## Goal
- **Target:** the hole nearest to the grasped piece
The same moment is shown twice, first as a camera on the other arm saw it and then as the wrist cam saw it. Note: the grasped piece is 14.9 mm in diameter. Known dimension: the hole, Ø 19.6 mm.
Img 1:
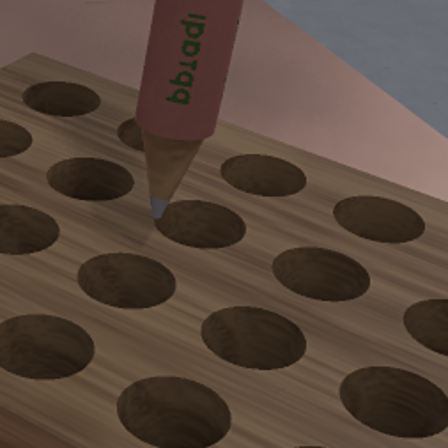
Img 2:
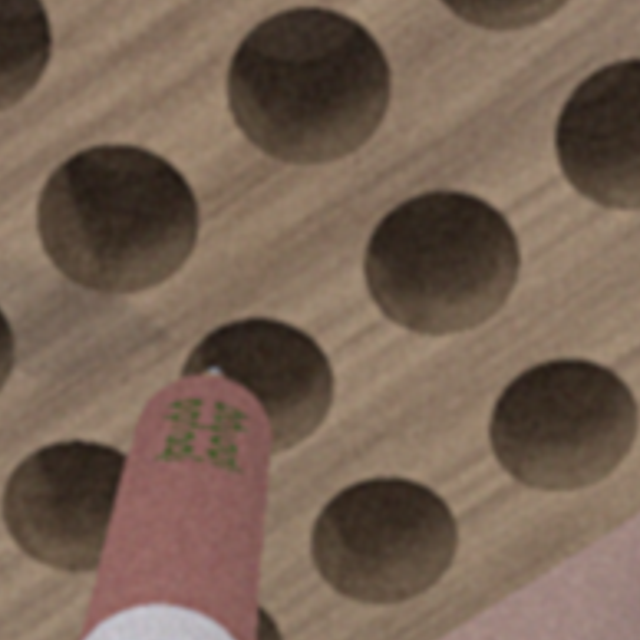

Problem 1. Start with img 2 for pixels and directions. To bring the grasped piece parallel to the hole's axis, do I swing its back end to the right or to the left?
Right
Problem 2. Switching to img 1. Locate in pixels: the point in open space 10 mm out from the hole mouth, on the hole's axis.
(132, 235)
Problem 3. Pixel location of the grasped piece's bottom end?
(156, 216)
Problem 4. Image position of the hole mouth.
(126, 280)
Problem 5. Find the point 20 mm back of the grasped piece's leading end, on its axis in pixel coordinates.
(176, 116)
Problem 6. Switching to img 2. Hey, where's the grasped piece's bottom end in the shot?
(214, 375)
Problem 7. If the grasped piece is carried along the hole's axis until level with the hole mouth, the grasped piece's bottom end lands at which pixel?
(214, 338)
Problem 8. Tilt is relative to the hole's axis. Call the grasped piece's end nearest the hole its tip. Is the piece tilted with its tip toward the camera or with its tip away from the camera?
It's tilted 4° with its tip away from the camera.
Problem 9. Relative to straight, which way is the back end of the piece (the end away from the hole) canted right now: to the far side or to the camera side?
Camera side
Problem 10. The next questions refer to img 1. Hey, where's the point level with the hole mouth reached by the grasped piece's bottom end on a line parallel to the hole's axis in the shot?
(149, 261)
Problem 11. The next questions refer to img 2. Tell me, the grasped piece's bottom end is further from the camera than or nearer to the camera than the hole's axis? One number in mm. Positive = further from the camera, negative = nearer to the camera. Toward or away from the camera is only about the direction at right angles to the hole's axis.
-7.0
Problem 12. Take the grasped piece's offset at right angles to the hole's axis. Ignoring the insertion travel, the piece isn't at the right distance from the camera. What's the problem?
It's too close to the camera.
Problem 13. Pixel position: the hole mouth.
(256, 387)
